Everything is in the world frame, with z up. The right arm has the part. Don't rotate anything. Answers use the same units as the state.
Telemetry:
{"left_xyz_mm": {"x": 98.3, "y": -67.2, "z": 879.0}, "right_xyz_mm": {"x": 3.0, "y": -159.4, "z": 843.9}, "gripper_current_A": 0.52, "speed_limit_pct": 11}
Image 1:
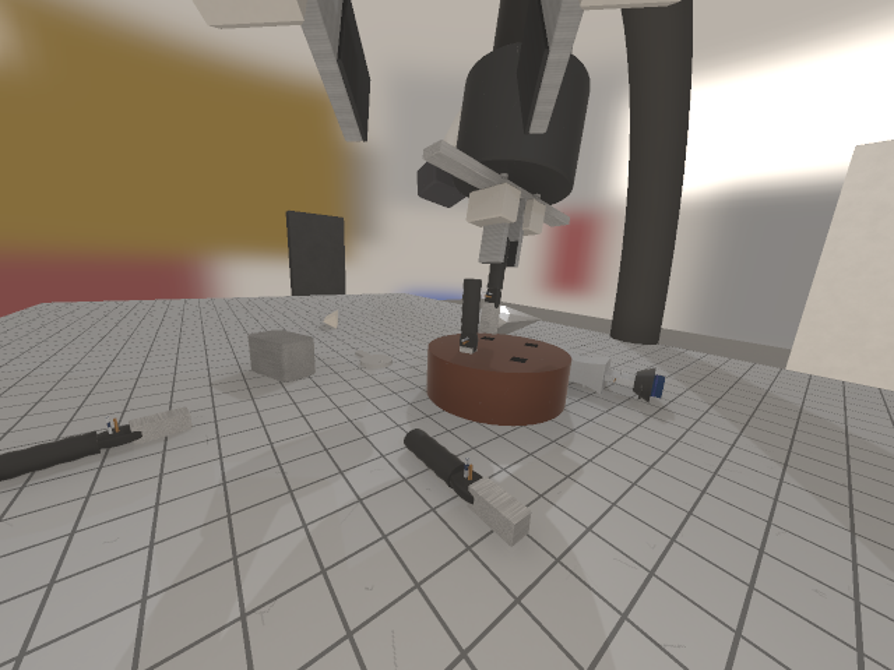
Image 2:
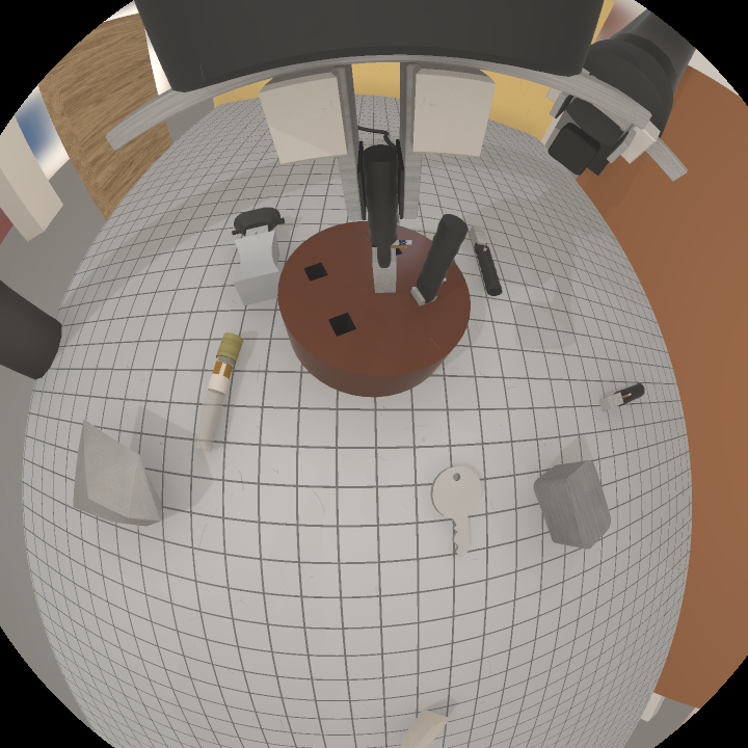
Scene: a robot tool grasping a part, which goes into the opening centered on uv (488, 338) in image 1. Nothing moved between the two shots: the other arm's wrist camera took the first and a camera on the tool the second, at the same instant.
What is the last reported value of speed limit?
11%
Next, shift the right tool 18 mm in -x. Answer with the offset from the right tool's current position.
{"x": -18.0, "y": 0.0, "z": 0.0}
